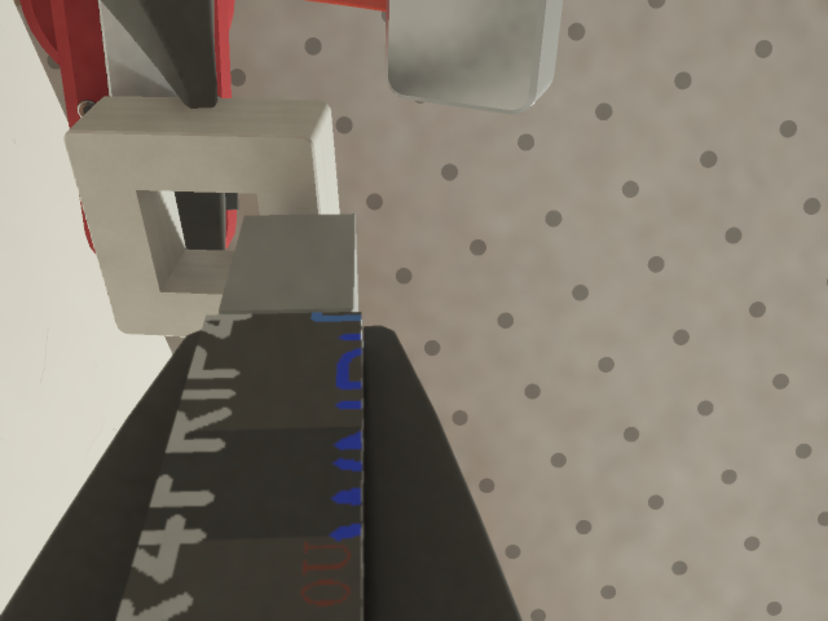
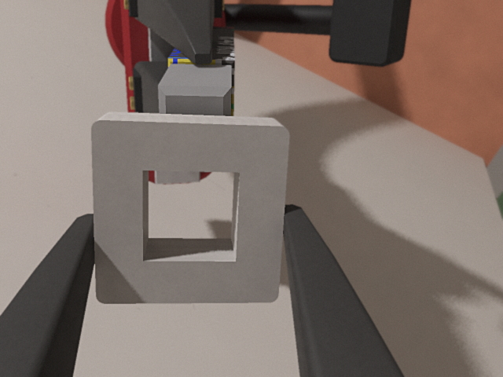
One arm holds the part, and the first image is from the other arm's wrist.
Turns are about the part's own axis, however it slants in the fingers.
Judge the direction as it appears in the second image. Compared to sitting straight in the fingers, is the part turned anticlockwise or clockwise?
Clockwise

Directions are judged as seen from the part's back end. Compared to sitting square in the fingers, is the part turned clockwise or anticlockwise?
Clockwise

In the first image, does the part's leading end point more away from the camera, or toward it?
Toward

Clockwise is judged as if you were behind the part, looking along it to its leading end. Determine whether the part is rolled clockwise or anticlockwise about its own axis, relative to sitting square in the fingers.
Clockwise

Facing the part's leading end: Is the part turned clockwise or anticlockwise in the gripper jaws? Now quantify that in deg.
5° anticlockwise
